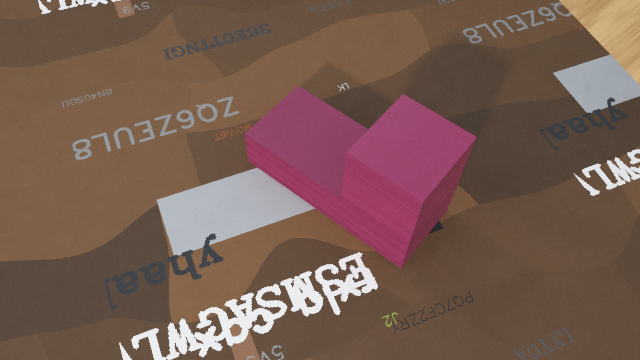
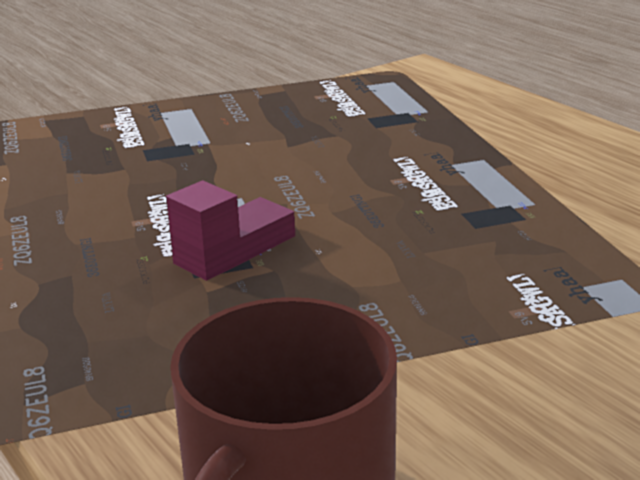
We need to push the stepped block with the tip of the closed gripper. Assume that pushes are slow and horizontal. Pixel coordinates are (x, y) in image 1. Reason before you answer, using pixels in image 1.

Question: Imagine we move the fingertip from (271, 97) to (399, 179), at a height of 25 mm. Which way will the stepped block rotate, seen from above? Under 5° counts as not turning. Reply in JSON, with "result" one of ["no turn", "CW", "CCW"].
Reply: Center of mass: (367, 171)
The line of the push goes through the center of mass.
That leaves almost no lever to turn it.
Answer: {"result": "no turn"}
